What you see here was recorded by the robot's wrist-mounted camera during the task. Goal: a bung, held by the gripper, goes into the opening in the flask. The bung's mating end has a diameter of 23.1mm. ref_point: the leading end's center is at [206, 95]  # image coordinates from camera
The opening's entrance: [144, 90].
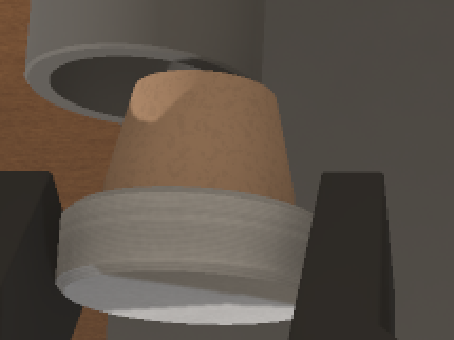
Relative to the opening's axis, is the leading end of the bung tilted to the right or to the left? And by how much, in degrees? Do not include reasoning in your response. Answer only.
0°
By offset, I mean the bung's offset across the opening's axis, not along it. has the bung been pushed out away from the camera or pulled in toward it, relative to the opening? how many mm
pulled in toward the camera, 5.4 mm
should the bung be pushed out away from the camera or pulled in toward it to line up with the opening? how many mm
pushed out away from the camera, 5.4 mm
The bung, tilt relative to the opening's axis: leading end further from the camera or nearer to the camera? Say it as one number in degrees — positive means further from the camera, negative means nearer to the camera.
0
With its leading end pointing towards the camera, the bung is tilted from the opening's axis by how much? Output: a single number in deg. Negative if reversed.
0
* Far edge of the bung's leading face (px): [203, 118]
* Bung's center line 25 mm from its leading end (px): [194, 289]
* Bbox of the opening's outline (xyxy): [49, 56, 237, 121]
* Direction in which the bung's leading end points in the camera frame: [0.01, -0.98, 0.22]
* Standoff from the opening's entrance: 1.8 mm
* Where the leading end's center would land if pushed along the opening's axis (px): [206, 81]
